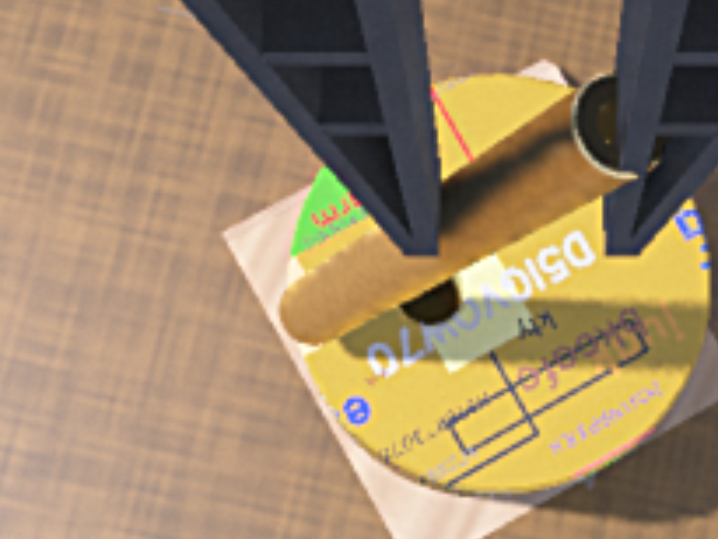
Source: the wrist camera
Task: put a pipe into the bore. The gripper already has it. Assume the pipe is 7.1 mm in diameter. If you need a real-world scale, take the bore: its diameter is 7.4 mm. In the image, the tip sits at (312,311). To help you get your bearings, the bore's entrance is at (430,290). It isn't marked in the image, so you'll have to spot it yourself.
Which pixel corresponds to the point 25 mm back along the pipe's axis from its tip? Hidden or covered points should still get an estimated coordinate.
(398,259)
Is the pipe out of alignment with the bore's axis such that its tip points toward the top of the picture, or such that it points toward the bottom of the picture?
down
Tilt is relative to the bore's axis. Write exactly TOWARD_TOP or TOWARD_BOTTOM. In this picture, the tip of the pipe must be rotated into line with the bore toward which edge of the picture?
TOWARD_TOP
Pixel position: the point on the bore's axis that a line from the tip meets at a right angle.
(431,281)
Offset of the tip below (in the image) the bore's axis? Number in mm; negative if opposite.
3.3
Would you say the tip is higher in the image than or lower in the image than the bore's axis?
lower
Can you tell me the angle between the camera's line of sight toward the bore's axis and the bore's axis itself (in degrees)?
9°
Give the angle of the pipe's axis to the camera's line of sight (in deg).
21°
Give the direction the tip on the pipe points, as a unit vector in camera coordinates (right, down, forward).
[-0.42, 0.17, 0.89]
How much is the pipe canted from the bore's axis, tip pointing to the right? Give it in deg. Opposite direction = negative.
-20
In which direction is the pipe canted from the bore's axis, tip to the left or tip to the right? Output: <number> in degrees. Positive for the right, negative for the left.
-20
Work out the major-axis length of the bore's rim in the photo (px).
69 px
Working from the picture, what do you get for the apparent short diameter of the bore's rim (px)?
68 px
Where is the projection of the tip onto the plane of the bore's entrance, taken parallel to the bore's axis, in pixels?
(315,319)
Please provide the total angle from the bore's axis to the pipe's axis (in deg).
21°
